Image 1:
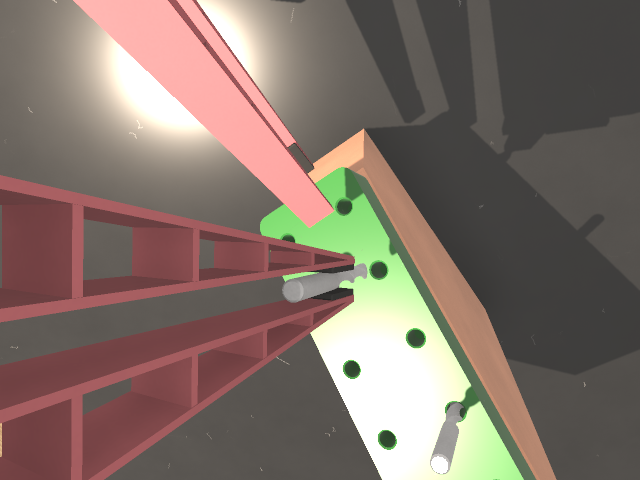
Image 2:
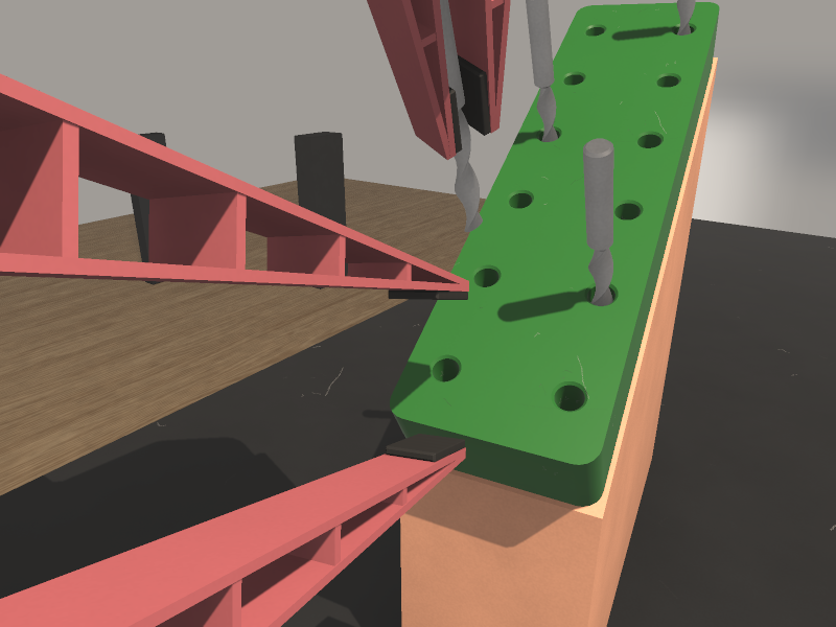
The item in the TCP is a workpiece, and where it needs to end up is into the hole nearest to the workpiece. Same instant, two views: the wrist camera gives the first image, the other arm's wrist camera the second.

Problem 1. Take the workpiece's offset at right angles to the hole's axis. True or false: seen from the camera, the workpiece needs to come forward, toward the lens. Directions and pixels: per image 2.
False

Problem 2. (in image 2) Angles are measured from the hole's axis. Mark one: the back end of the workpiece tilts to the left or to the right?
right

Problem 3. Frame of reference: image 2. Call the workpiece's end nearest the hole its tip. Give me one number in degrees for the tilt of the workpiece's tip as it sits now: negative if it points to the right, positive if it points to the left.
+2°

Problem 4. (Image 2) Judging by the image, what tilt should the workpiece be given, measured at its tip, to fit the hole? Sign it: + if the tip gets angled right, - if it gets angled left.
2°
